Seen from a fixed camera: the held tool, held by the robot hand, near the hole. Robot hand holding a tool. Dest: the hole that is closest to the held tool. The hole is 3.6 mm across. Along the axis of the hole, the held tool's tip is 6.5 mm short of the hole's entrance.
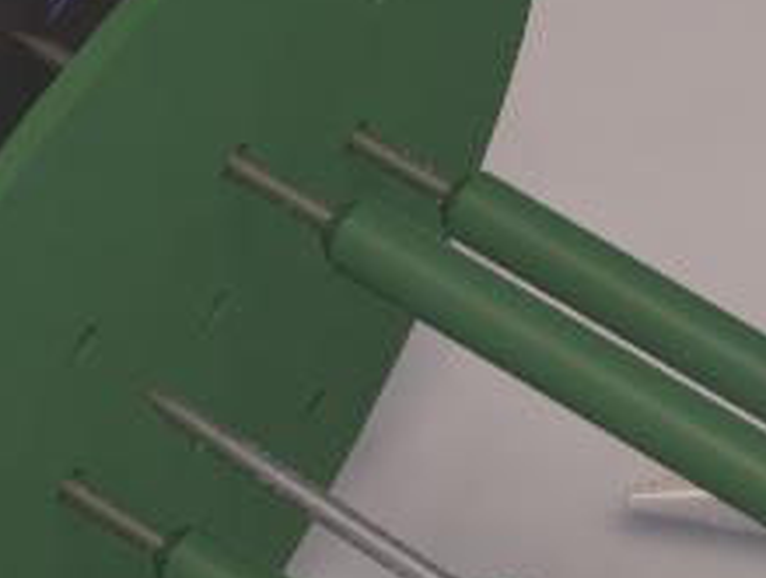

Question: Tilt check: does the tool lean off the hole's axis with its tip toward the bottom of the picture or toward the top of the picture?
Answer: up
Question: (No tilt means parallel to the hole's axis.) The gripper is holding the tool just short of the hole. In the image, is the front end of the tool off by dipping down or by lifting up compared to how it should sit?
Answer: up
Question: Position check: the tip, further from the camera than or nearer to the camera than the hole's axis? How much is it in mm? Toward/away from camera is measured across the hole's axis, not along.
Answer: nearer, 1.5 mm
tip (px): (139, 386)
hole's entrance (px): (83, 345)
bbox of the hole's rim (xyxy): [71, 327, 95, 363]
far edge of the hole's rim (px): (88, 348)
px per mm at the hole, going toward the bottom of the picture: 11.8
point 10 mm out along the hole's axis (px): (180, 405)
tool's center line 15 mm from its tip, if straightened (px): (287, 477)
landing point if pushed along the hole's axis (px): (76, 347)
